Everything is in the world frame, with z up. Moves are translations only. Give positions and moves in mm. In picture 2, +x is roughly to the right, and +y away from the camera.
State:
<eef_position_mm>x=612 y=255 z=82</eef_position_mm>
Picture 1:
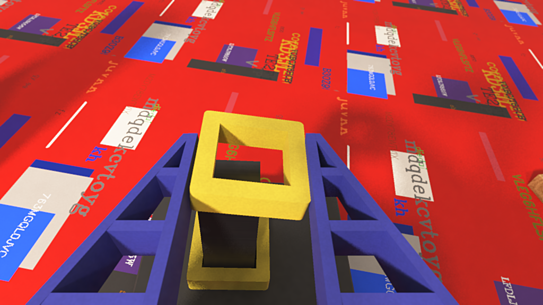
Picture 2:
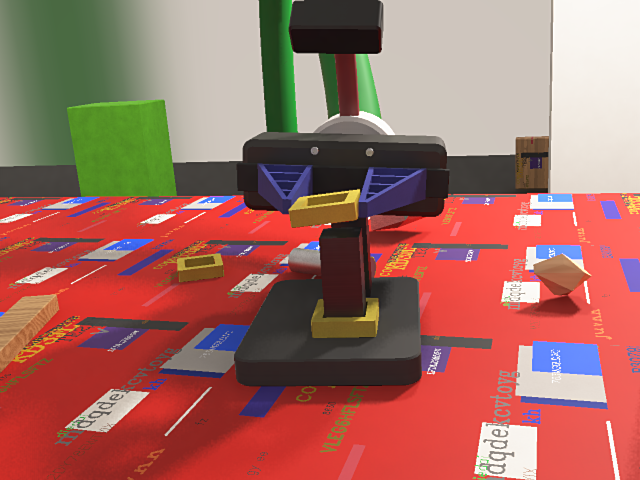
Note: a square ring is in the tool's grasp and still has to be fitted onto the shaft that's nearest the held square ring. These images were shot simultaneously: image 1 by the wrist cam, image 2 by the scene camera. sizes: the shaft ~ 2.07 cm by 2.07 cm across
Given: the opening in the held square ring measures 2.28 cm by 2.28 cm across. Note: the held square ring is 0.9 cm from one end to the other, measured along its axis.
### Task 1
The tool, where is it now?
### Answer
x=612 y=255 z=82
